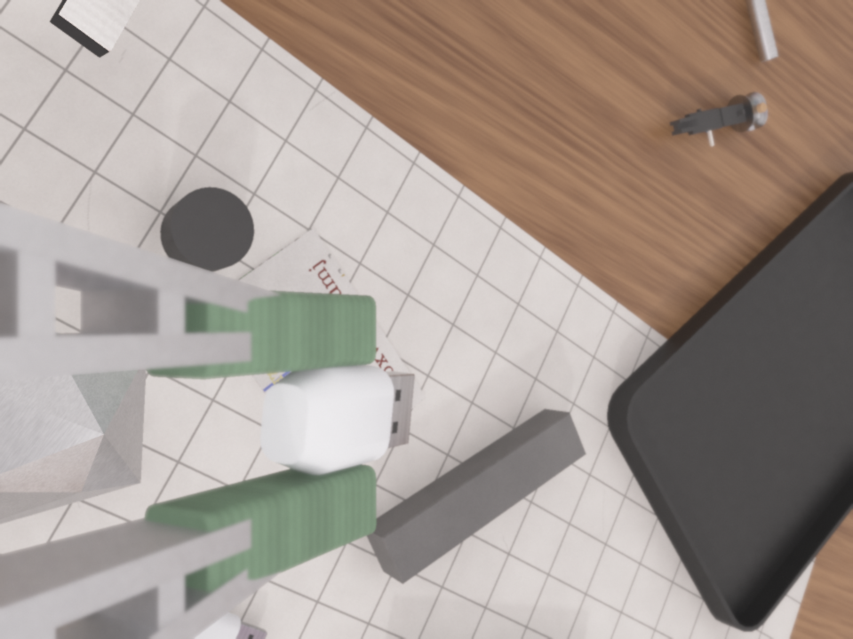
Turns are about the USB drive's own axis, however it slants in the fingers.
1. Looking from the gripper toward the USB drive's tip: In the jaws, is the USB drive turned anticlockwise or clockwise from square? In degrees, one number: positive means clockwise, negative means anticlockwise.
5
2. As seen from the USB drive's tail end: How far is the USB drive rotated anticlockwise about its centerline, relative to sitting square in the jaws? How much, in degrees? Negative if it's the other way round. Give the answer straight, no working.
-5
